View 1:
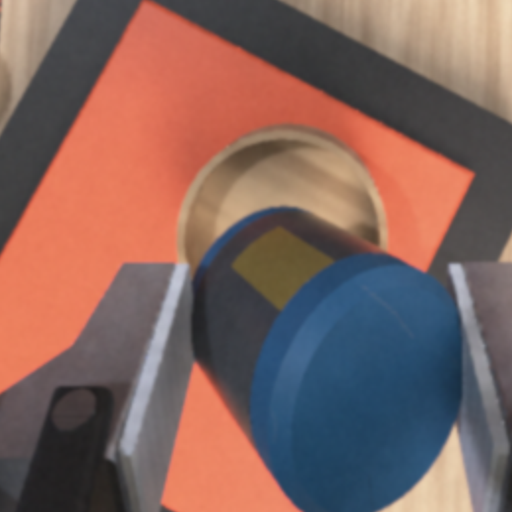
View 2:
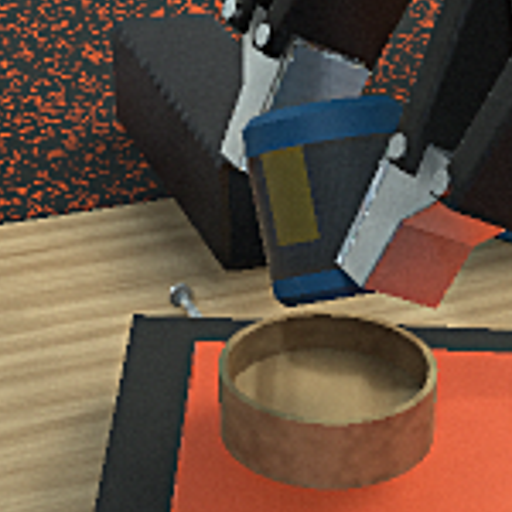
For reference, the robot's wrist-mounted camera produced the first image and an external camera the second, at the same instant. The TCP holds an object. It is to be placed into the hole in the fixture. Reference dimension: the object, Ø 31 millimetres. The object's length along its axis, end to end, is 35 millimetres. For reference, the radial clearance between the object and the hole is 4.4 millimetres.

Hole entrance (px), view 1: (282, 238)
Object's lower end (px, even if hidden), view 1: (267, 292)
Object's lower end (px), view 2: (356, 295)
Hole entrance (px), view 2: (328, 364)
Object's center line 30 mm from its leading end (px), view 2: (325, 138)
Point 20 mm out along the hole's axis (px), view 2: (329, 274)
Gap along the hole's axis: 15 mm
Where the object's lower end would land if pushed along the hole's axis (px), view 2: (354, 362)
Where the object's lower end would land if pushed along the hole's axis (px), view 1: (275, 263)
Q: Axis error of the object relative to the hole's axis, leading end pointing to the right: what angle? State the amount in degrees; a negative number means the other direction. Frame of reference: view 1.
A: -31
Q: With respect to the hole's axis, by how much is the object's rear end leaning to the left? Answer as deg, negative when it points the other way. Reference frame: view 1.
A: -31
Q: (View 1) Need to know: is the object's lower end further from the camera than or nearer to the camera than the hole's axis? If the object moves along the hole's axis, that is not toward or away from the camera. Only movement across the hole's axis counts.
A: Further
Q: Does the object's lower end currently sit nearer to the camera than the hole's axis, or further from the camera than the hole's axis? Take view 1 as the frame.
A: Further
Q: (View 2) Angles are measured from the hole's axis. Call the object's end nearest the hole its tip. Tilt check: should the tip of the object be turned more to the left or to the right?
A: left
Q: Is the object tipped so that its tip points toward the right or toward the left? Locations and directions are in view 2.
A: Its tip points toward the right.
